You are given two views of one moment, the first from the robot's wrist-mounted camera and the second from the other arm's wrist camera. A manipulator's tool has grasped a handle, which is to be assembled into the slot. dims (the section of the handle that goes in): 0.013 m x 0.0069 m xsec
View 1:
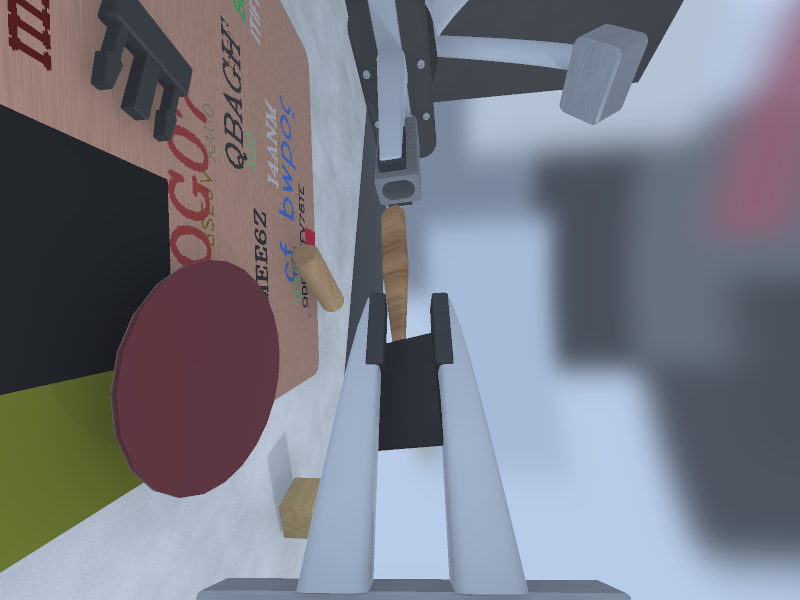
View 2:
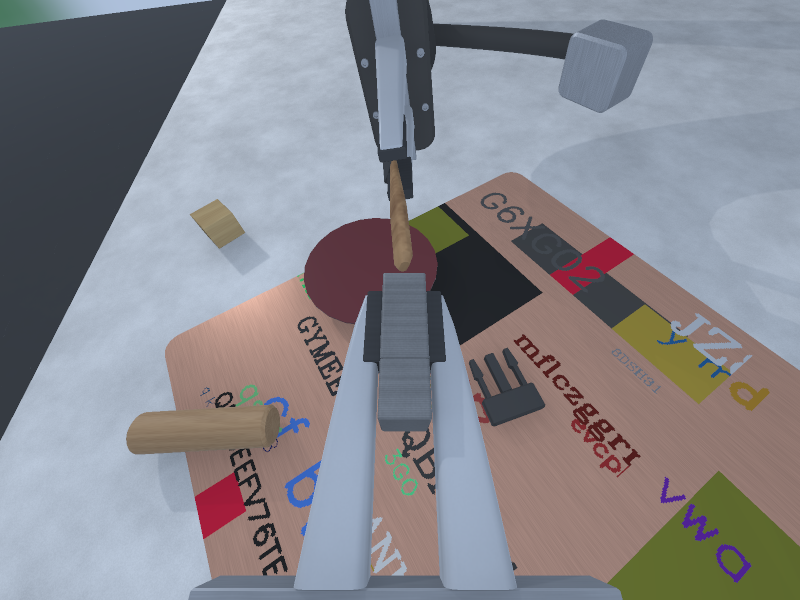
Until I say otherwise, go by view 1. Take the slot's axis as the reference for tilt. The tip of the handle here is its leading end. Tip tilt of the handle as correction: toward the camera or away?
As correction, the tip should be tilted 4° away from the camera.
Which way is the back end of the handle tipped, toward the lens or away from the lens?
Away from the lens
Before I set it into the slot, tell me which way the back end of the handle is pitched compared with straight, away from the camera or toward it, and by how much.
Away from the camera by 4°
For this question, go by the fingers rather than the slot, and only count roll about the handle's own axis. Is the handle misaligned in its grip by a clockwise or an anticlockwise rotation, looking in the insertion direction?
Anticlockwise
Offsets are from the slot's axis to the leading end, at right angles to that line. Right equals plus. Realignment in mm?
2.8 mm
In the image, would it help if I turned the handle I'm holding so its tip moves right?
Yes
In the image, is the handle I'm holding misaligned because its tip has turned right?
No
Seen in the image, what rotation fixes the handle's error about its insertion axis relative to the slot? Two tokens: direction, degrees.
clockwise 18
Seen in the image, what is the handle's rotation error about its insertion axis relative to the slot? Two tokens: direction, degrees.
anticlockwise 18
